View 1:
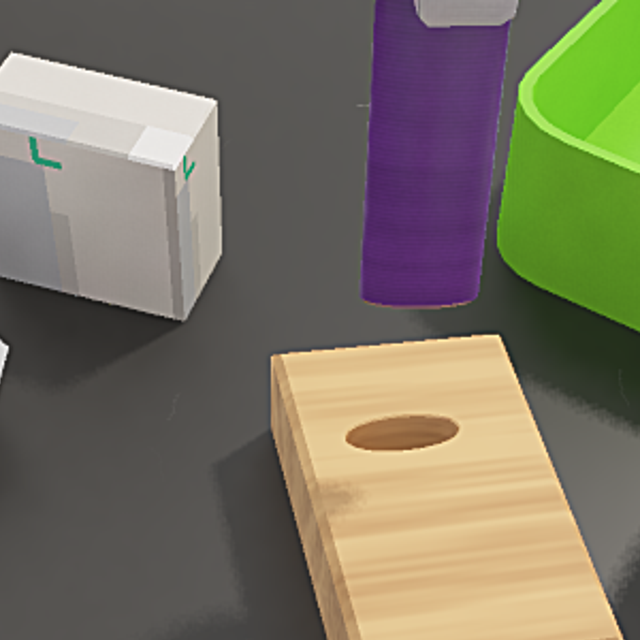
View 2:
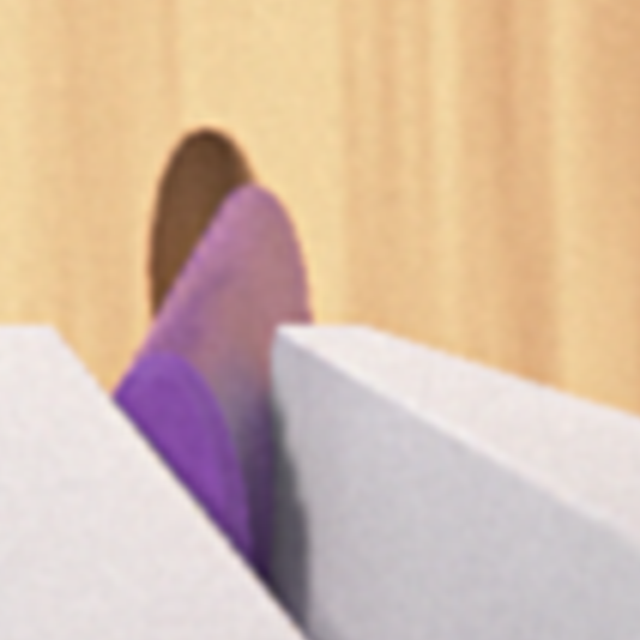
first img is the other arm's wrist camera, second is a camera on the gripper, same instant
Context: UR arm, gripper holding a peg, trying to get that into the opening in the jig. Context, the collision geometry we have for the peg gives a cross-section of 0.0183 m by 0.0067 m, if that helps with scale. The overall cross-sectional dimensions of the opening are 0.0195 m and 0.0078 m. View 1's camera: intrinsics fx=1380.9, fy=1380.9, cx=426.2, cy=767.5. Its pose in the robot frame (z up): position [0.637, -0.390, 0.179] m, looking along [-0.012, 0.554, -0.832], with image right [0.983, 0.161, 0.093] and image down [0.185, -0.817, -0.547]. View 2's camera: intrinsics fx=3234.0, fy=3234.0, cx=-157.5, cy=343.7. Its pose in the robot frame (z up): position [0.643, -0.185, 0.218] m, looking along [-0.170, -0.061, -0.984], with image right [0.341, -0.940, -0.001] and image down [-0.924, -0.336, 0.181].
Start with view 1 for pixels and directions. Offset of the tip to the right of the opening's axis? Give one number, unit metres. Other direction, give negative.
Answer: 0.000
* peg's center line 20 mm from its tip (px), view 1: (430, 167)
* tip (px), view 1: (418, 300)
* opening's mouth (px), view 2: (212, 282)
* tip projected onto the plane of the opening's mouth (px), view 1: (404, 429)
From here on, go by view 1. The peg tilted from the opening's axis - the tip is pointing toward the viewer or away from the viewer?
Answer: toward
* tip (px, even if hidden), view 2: (252, 349)
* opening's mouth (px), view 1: (402, 432)
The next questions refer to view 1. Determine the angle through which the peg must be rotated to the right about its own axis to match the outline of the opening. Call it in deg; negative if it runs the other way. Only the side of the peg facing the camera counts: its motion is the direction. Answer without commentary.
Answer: 3
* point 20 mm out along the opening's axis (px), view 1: (412, 335)
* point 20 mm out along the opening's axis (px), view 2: (252, 339)
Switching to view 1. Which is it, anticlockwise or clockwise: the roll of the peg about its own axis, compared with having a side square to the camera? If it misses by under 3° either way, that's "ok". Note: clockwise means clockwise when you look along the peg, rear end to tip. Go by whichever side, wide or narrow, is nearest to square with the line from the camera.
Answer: anticlockwise
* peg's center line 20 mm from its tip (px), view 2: (229, 412)
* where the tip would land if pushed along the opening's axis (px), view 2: (200, 273)
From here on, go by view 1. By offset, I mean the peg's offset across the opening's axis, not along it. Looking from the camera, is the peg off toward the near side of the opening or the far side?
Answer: Far side
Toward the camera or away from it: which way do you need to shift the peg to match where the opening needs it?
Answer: Toward
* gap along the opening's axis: 0.026 m
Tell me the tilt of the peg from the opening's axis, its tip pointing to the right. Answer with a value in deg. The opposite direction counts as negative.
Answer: 1
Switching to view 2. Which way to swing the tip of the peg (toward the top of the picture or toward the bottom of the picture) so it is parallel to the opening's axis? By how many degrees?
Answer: 2° up
